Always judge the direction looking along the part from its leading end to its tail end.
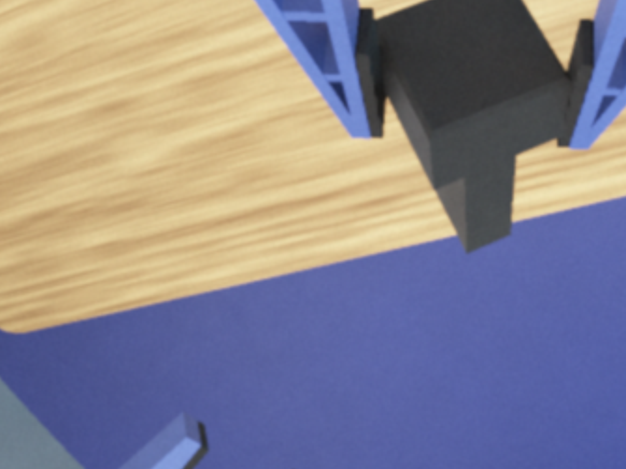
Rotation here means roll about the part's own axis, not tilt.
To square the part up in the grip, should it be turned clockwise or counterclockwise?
Counterclockwise
